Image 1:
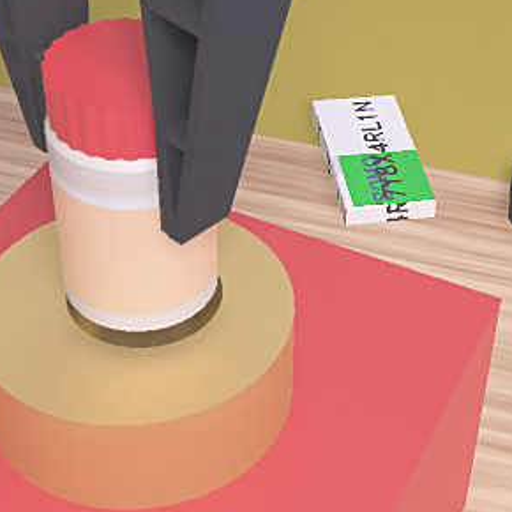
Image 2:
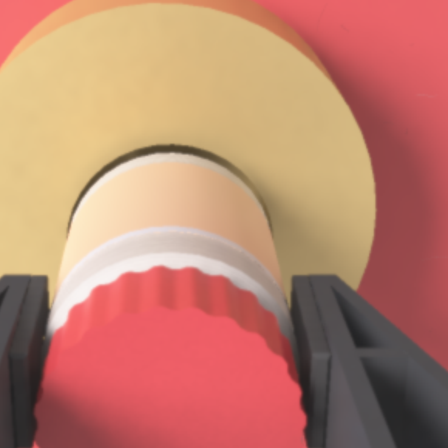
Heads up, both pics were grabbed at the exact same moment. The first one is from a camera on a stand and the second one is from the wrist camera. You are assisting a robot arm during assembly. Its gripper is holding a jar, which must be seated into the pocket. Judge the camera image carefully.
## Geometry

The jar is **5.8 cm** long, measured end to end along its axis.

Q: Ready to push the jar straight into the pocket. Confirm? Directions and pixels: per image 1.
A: Yes. It's lined up and straight, so push it straight in.
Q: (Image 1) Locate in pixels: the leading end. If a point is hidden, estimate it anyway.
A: [142, 284]
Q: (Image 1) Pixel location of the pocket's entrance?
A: [145, 292]
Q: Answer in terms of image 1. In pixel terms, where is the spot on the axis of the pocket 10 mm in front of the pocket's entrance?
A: [142, 258]
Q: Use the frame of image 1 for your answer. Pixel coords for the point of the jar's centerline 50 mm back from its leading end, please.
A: [128, 96]
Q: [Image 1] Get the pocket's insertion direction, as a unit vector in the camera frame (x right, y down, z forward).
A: [-0.08, 0.75, 0.66]
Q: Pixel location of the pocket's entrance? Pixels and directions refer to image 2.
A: [169, 244]
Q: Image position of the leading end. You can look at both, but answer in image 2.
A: [169, 247]
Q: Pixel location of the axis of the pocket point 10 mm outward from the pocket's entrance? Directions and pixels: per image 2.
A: [169, 267]
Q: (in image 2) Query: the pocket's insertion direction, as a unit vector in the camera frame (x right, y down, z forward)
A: [0.00, -0.41, 0.91]
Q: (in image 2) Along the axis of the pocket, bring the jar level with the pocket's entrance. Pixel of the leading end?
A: [169, 241]
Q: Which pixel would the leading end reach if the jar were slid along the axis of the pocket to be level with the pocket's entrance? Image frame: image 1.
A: [143, 293]
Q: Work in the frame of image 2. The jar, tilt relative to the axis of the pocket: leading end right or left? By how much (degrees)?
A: 0.0°
